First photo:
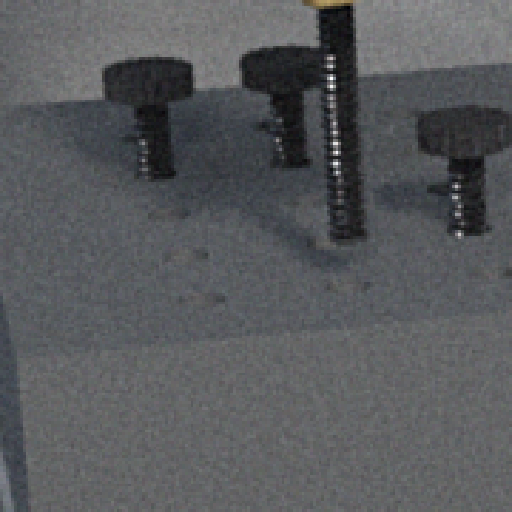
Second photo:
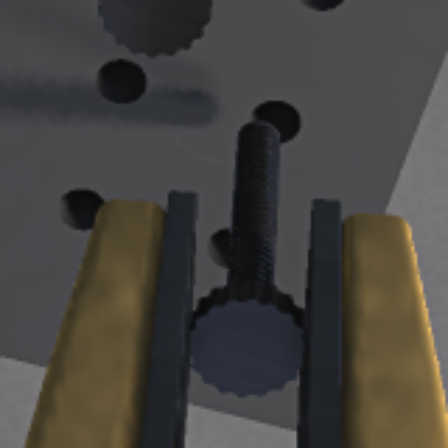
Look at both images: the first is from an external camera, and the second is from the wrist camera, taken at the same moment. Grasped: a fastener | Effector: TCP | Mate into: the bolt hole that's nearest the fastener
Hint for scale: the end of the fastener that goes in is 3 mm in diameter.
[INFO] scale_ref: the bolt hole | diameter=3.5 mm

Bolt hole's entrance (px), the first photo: (347, 286)
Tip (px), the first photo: (348, 238)
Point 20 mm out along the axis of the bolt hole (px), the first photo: (332, 20)
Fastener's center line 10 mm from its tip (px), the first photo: (340, 106)
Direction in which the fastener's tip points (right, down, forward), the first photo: [0.04, 0.90, 0.43]
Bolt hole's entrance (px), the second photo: (275, 122)
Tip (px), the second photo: (258, 137)
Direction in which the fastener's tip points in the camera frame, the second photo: [0.08, -0.54, 0.84]
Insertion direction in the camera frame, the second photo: [0.08, -0.54, 0.84]
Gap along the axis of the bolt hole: 3.3 mm
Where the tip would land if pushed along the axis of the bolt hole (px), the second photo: (260, 112)
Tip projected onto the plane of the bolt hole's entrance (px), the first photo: (351, 280)

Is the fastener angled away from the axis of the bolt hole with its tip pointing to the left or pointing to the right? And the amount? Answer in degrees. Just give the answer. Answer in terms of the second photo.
0°

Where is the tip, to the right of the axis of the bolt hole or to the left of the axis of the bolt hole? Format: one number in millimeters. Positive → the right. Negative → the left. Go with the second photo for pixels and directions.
-1.1

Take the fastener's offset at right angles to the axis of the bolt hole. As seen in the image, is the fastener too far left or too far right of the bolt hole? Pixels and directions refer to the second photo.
Too far left

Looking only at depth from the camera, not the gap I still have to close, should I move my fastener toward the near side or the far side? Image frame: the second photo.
Toward the far side.

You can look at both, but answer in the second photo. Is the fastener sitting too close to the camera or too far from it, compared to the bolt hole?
Too close

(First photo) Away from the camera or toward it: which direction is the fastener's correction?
Toward the camera.

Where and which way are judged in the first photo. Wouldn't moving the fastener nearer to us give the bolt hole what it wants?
Yes
